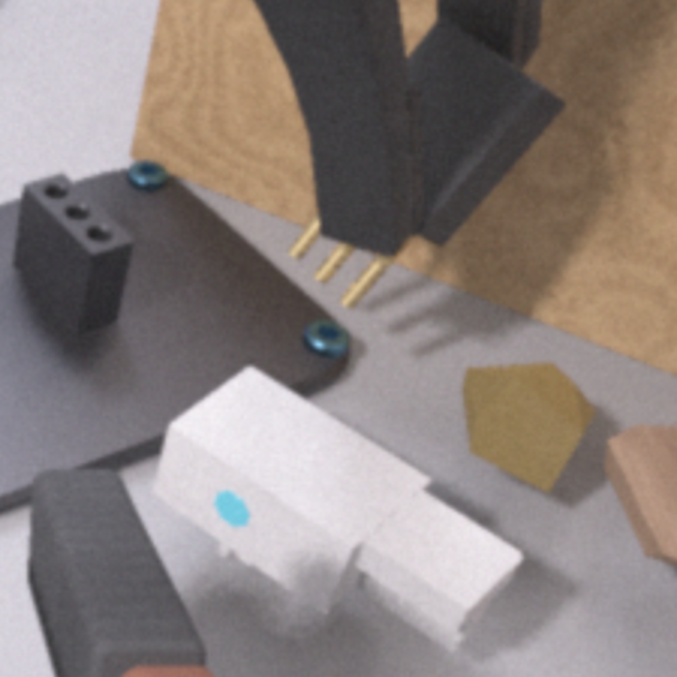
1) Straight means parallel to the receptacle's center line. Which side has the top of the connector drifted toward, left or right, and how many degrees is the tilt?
Right, 24°
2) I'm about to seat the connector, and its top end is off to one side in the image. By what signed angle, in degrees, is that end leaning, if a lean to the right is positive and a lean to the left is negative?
24°
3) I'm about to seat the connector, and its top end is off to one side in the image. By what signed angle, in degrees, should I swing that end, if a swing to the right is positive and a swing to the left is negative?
-24°
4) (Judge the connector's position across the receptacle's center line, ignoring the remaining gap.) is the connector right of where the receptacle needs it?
yes
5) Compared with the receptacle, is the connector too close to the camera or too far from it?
Too close
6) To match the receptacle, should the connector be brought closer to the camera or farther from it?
Farther
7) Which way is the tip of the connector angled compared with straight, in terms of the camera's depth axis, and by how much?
Toward the camera, 23°
